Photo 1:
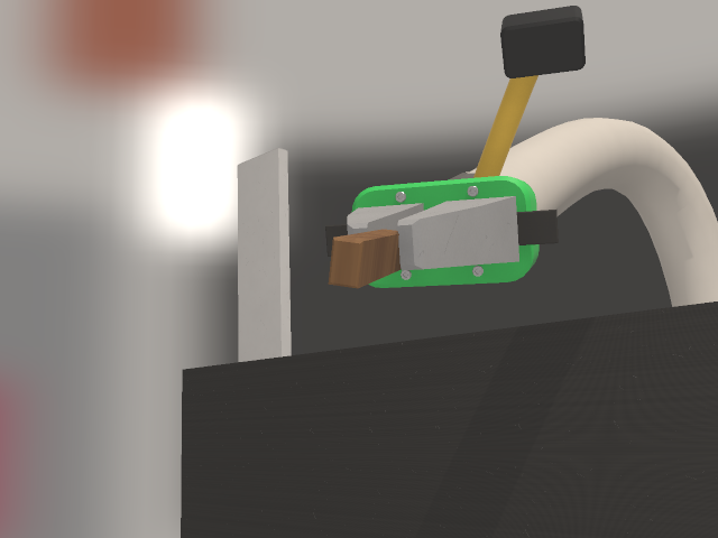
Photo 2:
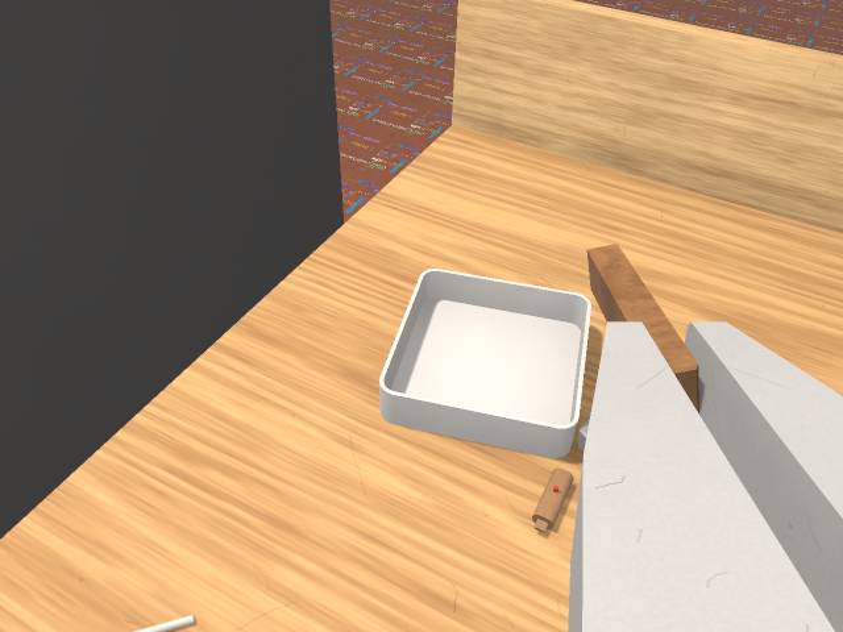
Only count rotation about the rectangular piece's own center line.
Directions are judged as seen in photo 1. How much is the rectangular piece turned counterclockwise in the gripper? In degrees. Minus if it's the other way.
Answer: -11
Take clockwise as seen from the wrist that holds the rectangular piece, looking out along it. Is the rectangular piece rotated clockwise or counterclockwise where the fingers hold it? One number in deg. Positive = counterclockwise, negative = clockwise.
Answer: 11
